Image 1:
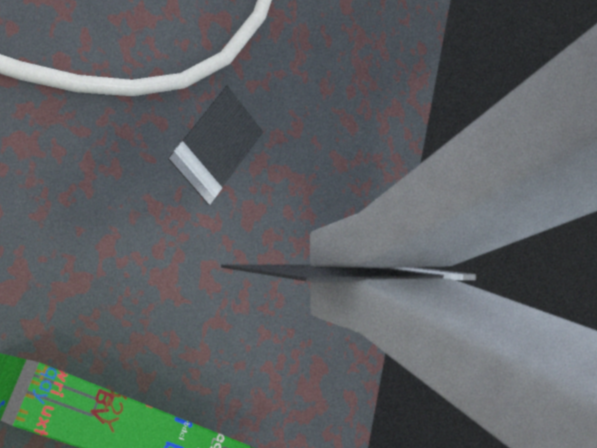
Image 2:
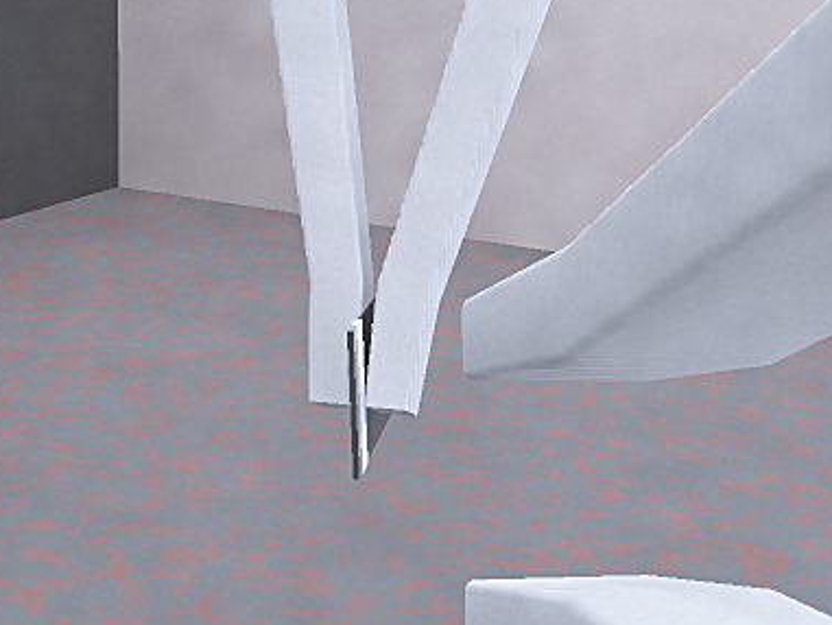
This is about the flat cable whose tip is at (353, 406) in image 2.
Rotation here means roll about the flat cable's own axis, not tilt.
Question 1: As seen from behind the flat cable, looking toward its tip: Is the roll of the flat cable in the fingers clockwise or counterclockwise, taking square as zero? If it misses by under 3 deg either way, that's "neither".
clockwise

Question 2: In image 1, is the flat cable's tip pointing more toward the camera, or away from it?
away

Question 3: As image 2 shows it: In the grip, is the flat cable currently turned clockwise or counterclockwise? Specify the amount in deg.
6 deg counterclockwise
